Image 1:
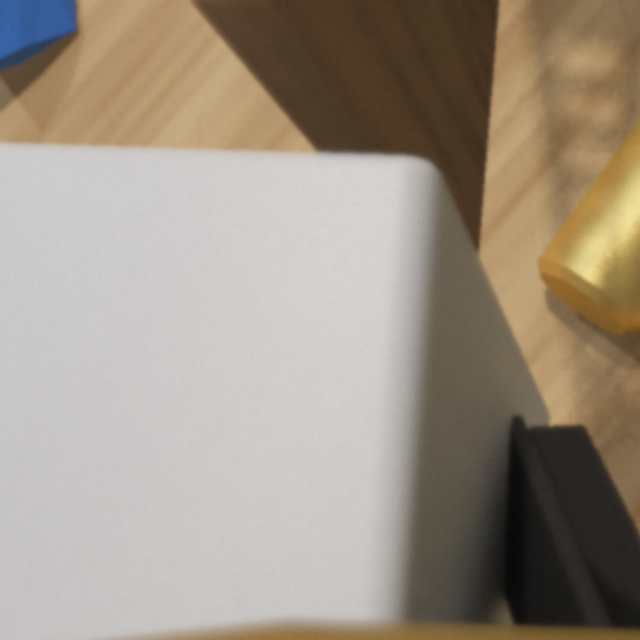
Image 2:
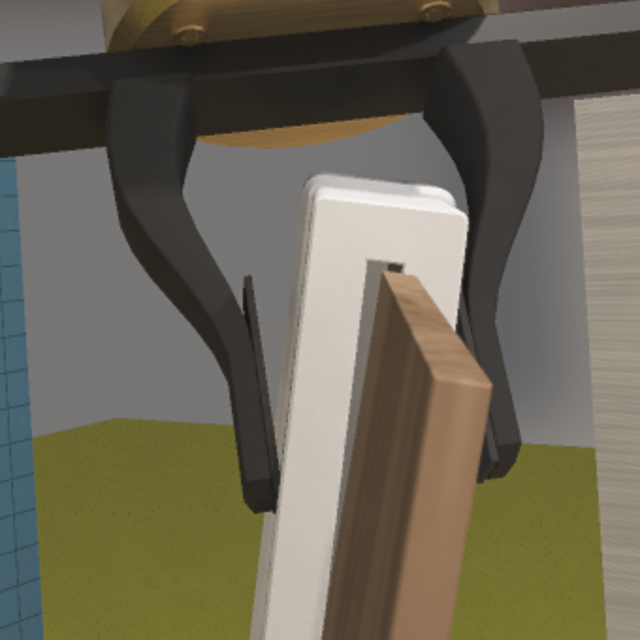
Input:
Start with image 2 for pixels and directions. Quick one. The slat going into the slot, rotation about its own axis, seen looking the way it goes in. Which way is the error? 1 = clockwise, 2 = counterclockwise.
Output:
1
